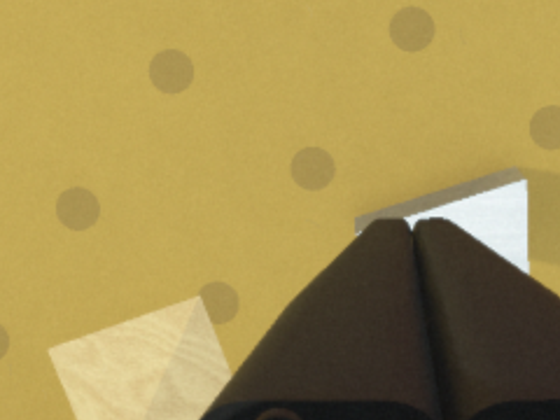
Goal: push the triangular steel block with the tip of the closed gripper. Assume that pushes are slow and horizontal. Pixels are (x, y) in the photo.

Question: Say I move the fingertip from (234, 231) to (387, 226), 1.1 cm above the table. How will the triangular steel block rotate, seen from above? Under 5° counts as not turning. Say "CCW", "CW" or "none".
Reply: none
